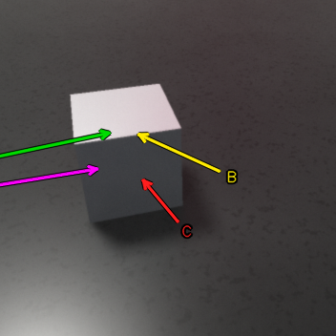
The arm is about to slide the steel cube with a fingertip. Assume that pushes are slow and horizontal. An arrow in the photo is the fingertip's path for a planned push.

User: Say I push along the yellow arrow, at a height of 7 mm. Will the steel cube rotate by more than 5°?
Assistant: Yes.
